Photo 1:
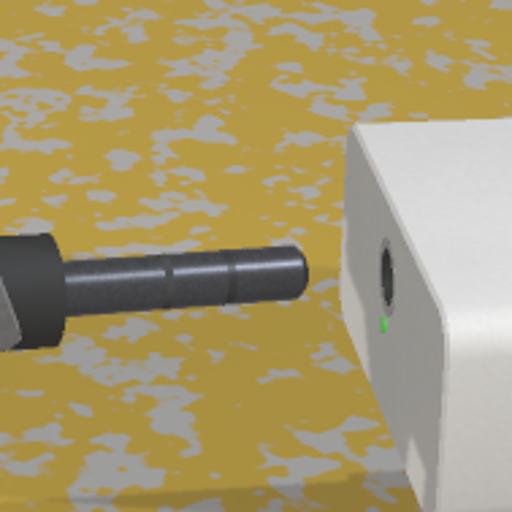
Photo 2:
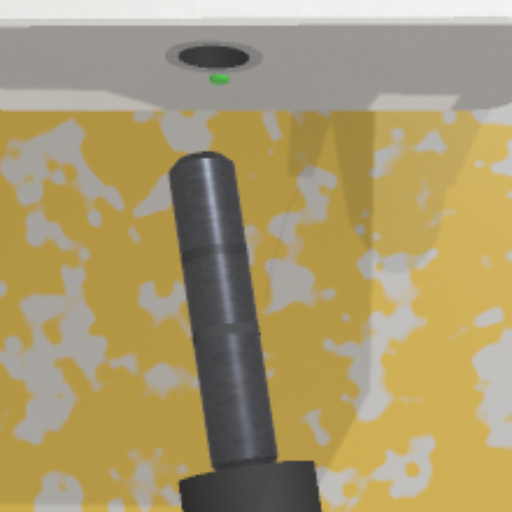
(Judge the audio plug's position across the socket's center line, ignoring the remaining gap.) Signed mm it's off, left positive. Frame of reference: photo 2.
1.2 mm

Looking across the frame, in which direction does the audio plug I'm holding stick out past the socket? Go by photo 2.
To the left.

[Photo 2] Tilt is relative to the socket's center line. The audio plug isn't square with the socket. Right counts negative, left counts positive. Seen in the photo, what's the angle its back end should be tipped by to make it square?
9°

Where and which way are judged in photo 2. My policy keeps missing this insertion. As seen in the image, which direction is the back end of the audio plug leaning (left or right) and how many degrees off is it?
Right, 9 degrees

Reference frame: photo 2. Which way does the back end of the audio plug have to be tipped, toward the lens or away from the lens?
Away from the lens

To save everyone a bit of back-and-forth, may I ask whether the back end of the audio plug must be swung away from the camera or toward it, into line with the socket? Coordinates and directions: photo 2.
Away

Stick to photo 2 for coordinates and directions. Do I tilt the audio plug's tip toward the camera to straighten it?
Yes.
